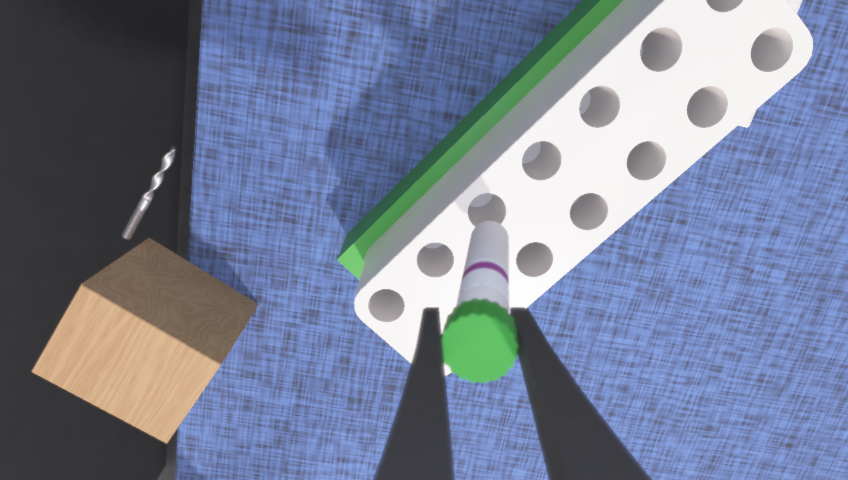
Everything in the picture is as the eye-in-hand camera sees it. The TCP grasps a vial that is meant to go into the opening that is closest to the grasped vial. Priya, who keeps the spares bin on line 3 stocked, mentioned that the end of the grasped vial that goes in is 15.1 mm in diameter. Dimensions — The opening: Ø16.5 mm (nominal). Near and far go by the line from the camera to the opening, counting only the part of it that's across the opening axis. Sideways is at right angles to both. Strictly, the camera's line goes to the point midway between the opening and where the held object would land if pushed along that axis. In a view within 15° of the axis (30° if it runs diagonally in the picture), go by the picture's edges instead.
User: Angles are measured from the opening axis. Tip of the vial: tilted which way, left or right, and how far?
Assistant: 8° to the right
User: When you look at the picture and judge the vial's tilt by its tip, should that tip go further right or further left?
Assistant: The tip should go further left.
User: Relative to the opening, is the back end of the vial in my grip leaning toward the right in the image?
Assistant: No
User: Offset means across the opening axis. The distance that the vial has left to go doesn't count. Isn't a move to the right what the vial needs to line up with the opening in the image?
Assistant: Yes
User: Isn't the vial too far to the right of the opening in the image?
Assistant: No
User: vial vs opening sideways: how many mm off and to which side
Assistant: 3.4 mm, left
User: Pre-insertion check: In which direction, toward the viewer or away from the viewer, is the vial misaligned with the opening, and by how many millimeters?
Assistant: Away from the viewer, 4.3 mm
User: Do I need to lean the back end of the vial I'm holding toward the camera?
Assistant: No.
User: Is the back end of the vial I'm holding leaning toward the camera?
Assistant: Yes.
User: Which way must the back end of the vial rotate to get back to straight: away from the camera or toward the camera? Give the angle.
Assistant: Away from the camera, 4°
